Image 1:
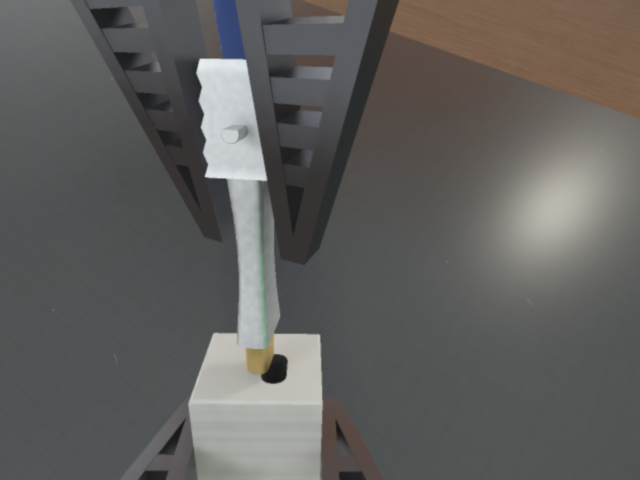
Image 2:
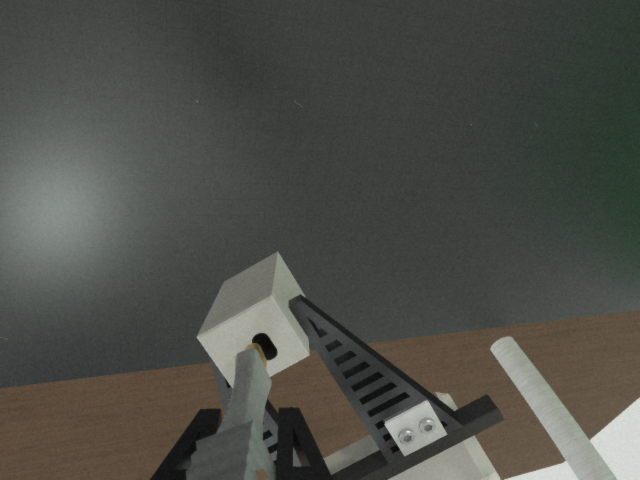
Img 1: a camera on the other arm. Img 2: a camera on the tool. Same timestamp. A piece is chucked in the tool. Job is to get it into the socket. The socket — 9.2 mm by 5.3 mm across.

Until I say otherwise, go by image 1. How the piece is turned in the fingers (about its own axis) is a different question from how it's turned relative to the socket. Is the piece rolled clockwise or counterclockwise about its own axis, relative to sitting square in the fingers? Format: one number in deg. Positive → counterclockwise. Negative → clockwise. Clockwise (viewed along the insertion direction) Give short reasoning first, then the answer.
Across its leading end, its midline runs from (250, 359) to (270, 362)
Square in the fingers, that would run from (252, 357) to (269, 364)
So it's rolled about 22° counterclockwise
So: 22

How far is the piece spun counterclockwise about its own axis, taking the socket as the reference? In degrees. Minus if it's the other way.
-8

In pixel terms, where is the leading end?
(260, 361)

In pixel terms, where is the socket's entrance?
(274, 368)

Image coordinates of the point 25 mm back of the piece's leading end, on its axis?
(256, 250)

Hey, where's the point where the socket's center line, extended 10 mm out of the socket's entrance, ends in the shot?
(273, 327)

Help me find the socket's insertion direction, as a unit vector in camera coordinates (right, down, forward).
[-0.02, 0.92, 0.38]

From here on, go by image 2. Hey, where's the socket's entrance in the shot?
(264, 346)

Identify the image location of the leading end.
(256, 355)

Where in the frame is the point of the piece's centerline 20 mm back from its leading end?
(249, 396)

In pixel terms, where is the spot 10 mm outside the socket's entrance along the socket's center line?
(262, 364)

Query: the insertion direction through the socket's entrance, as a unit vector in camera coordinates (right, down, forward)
[-0.05, -0.22, 0.97]

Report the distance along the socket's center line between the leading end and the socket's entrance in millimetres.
2.0 mm

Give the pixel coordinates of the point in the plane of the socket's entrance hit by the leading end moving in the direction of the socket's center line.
(257, 352)

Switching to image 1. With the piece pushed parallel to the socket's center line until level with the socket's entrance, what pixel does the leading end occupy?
(261, 369)
